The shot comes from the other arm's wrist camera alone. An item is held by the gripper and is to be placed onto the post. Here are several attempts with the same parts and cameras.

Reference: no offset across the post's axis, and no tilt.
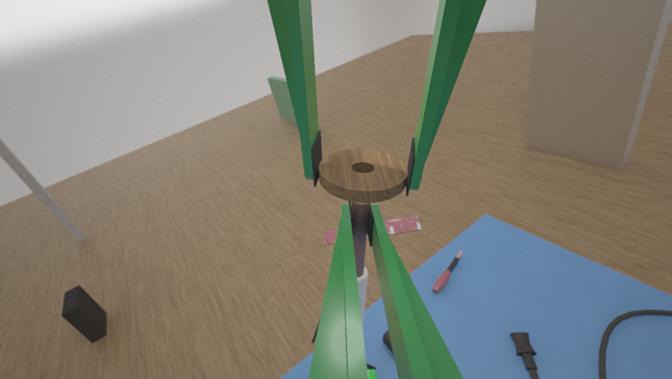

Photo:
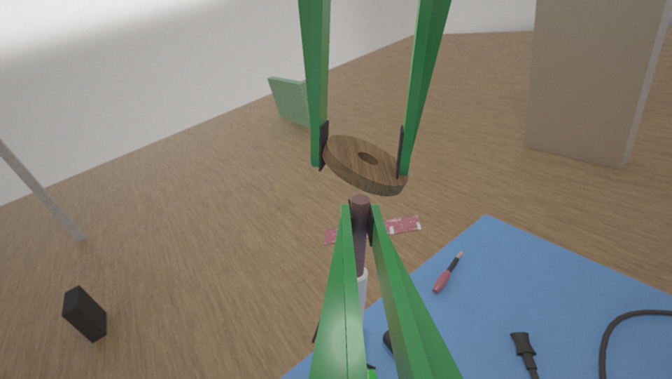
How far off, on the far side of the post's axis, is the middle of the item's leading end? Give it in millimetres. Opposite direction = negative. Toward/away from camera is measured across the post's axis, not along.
0.6

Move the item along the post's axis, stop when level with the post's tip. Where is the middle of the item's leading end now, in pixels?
[360, 198]

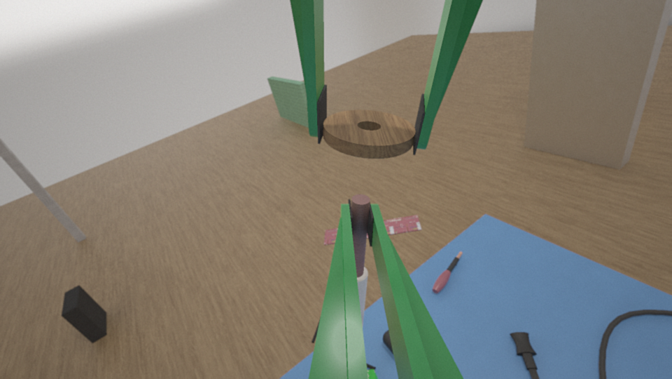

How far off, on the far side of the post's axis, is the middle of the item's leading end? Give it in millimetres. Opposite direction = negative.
5.4

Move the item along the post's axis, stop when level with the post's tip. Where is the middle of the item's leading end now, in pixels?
[363, 193]

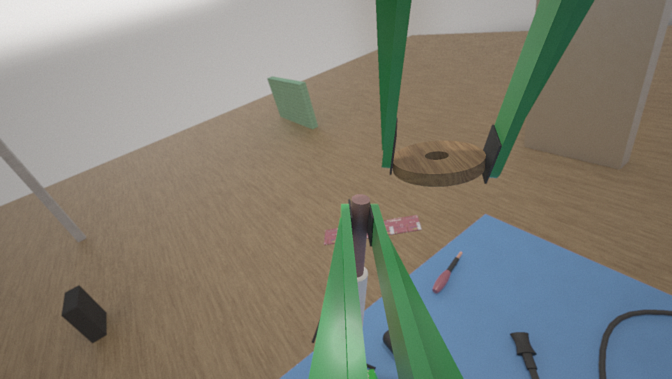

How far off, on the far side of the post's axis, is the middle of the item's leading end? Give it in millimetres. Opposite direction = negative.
8.8

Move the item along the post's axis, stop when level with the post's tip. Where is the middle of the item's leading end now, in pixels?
[430, 198]

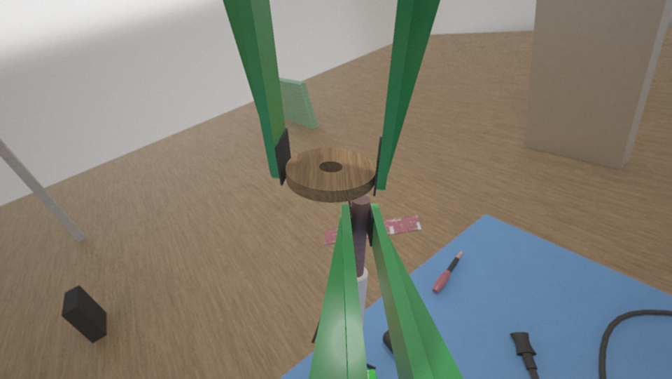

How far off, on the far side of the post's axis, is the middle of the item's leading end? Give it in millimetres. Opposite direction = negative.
-2.6

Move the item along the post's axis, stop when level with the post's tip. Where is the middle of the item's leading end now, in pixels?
[330, 201]
